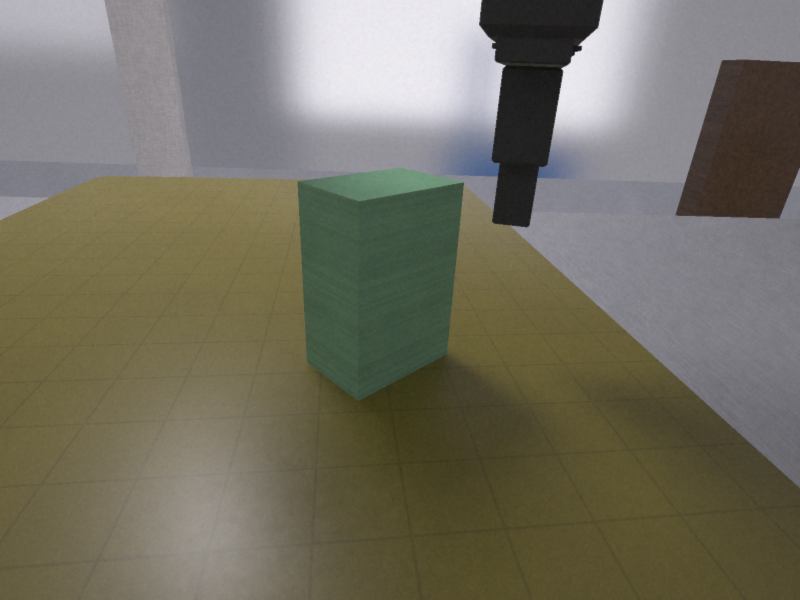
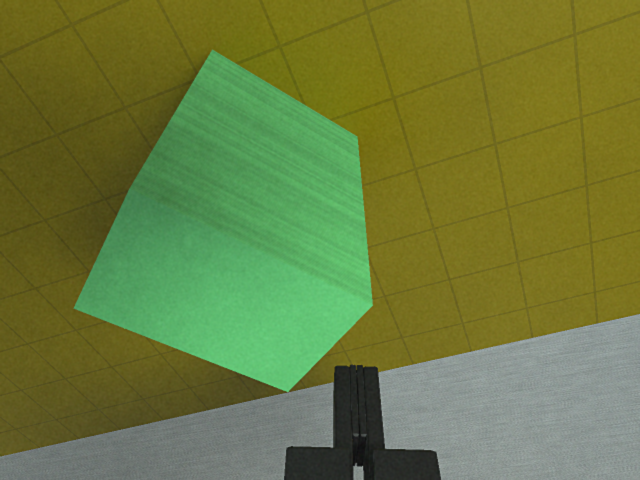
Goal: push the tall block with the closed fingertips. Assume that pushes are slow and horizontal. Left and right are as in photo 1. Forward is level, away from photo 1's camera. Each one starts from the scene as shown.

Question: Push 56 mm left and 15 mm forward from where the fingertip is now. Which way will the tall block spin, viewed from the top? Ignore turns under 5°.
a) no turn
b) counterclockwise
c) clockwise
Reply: b

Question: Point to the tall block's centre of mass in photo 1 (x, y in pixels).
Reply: [380, 277]

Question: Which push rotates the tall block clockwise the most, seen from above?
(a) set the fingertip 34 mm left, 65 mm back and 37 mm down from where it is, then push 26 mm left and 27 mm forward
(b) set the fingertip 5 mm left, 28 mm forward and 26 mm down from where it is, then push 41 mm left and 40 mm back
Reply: (a)
